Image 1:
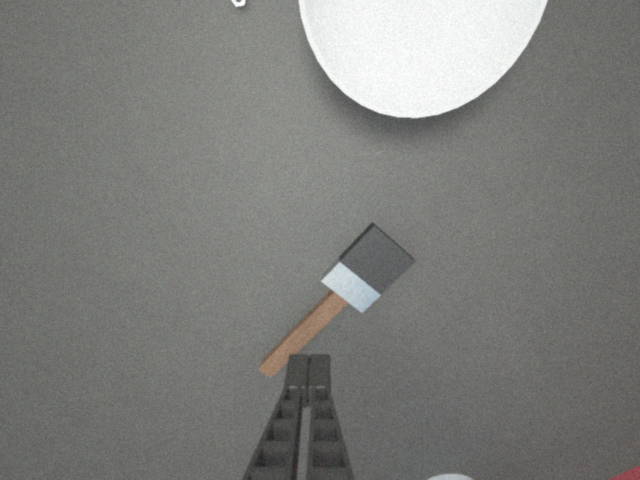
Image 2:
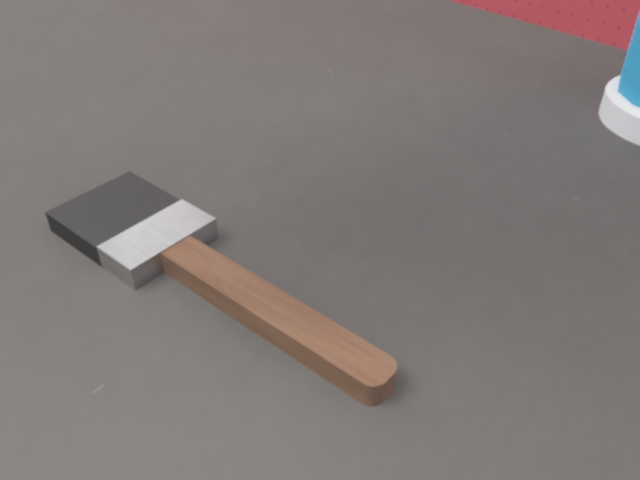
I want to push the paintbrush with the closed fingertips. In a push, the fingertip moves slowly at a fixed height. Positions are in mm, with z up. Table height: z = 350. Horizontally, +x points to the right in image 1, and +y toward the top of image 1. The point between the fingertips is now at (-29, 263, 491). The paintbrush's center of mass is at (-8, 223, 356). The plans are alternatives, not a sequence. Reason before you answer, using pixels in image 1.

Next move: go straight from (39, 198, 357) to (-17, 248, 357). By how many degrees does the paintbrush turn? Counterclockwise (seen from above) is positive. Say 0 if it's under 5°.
Center of mass: (339, 296)
Path: (385, 318) to (329, 272)
Looking along the push, its line passes 13 mm right of the center of mass.
Pushing on the right turns it counterclockwise.
Answer: 27

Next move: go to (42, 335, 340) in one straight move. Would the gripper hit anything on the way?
Path of the gripper's tip: (309, 363) to (397, 177)
Height above the table: 141 mm to -10 mm
After 170 mm, a finger hits the table at (405, 190).
Answer: Yes.

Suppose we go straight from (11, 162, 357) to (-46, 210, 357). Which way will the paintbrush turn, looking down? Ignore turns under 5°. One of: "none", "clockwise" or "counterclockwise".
Center of mass: (339, 296)
Path: (355, 348) to (300, 307)
Looking along the push, its line passes 34 mm left of the center of mass.
Pushing on the left turns it clockwise.
Answer: clockwise

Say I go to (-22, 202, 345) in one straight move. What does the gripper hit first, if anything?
Path of the gripper's tip: (309, 363) to (324, 307)
Height above the table: 141 mm to -5 mm
After 140 mm, a finger hits the paintbrush at (325, 316).
Answer: The paintbrush

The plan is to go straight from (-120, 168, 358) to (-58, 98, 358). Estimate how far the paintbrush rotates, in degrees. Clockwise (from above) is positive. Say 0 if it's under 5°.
Center of mass: (339, 296)
Path: (230, 342) to (291, 395)
Looking along the push, its line passes 120 mm right of the center of mass.
Pushing on the right turns it counterclockwise.
Answer: -17

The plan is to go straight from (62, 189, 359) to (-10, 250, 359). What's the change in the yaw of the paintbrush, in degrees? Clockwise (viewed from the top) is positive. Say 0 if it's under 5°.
Center of mass: (339, 296)
Path: (408, 328) to (338, 271)
Looking along the push, its line passes 20 mm right of the center of mass.
Pushing on the right turns it counterclockwise.
Answer: -26
